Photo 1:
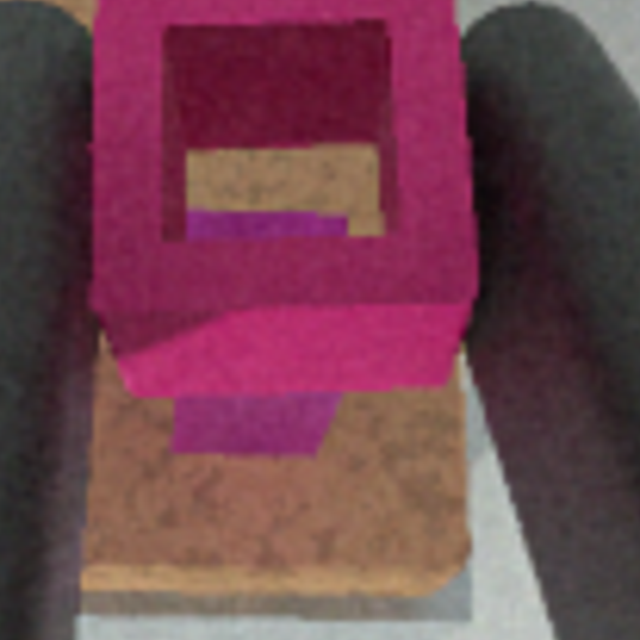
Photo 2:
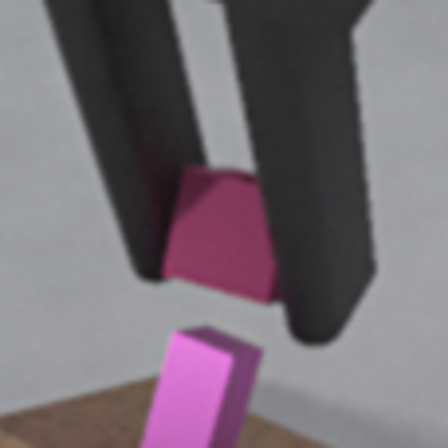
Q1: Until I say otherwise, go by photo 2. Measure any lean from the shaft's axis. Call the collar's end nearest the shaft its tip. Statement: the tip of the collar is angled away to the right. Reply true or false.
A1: true

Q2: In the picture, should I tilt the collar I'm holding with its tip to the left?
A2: Yes

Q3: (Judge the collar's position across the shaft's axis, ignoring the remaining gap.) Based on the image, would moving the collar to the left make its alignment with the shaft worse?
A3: No

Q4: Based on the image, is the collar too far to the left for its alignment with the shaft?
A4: No
